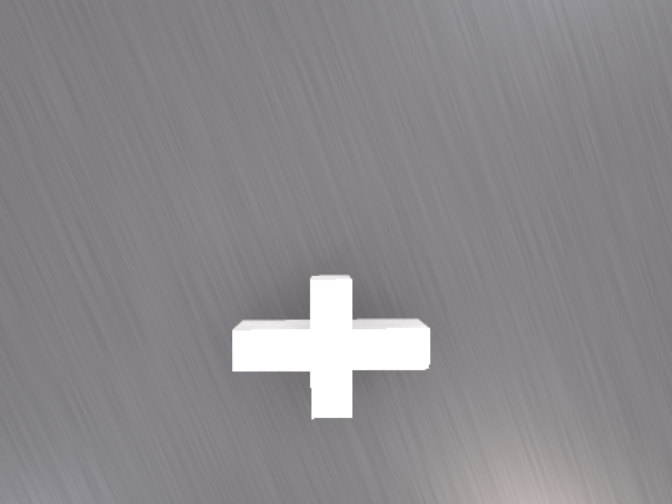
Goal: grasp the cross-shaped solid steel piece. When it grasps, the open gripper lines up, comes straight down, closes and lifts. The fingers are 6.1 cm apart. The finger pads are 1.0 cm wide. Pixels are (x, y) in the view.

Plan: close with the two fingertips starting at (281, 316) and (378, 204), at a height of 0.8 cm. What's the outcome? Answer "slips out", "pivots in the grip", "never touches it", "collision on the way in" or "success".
collision on the way in
